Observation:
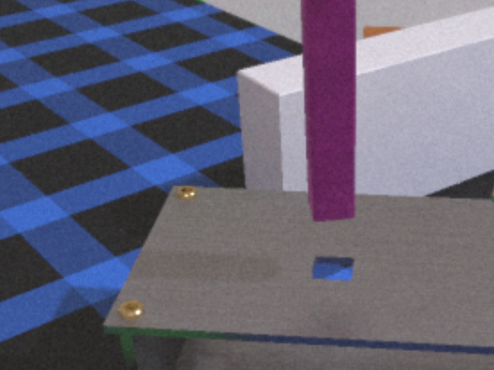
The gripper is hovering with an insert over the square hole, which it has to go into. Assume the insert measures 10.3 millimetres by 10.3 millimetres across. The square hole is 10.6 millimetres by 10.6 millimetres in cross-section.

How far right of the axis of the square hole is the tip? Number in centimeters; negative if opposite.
0.0
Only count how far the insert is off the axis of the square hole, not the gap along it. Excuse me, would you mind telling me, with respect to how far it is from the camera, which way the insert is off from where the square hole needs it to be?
Too near the camera
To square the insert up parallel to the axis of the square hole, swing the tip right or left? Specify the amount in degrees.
1 deg left
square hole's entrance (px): (332, 267)
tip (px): (331, 208)
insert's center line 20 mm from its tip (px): (330, 133)
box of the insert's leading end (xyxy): [307, 196, 356, 222]
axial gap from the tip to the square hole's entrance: 1.9 cm
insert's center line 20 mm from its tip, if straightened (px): (331, 132)
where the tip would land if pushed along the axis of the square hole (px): (331, 274)
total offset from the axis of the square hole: 0.3 cm
